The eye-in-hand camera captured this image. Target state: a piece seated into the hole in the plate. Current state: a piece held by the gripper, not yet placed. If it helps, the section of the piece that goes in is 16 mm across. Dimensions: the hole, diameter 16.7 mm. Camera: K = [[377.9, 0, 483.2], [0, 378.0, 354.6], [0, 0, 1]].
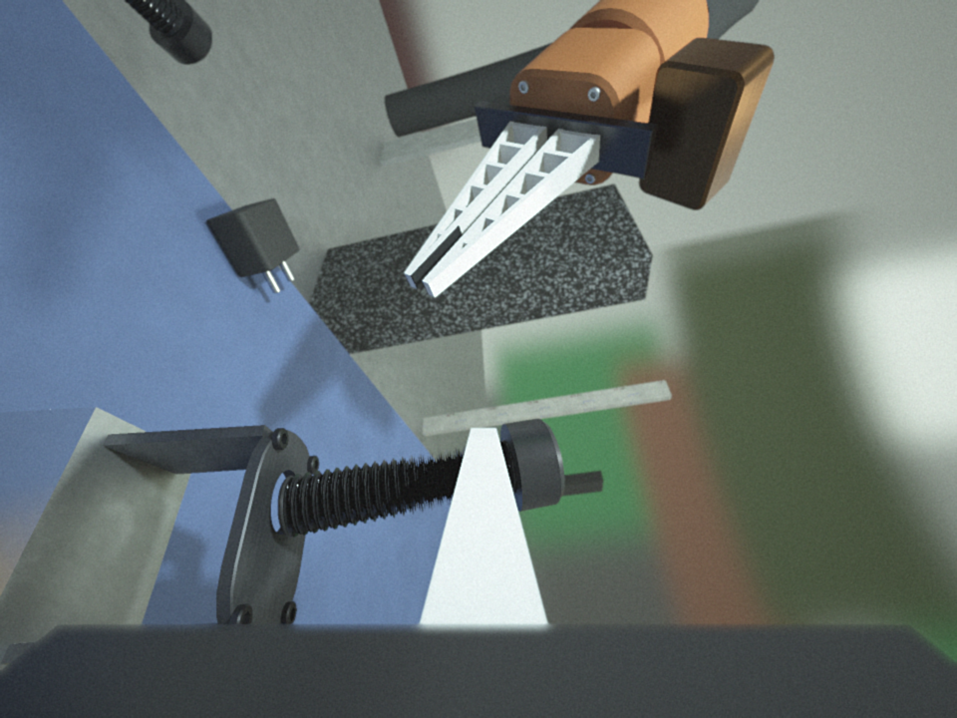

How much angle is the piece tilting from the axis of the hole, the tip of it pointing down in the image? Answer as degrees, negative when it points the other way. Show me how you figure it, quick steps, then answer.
Tip at [288, 506]
50 mm back along its center line: [473, 473]
If it were straight, that would be at [475, 492]
The difference has a component of 19.8 px up in the image
At about 3.76 px/mm, that's 19.8 / 3.76 = 5.3 mm
Its back end leans asin(5.3 / 50) = 6° that way, so its tip points down in the image
Answer: 6
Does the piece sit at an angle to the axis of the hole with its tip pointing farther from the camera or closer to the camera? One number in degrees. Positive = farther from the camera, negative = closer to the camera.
-4
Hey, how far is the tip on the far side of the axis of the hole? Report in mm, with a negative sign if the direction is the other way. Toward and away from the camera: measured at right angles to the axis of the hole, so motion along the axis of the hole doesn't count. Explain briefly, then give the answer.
Tip at [288, 506], hole at [286, 501]
Gap along the axis ≈ 2.2 mm
Pushed straight in, it lands at [280, 506]
Its miss has a component of 5.8 px closer to the camera
Scale that way ≈ 1.7 px/mm
Offset = 5.8 / 1.7 = 3.4 mm
Answer: -3.4
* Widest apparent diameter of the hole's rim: 65 px
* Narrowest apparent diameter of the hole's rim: 27 px
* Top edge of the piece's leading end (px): [288, 478]
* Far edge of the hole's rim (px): [298, 500]
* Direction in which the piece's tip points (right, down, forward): [-0.98, 0.13, -0.15]
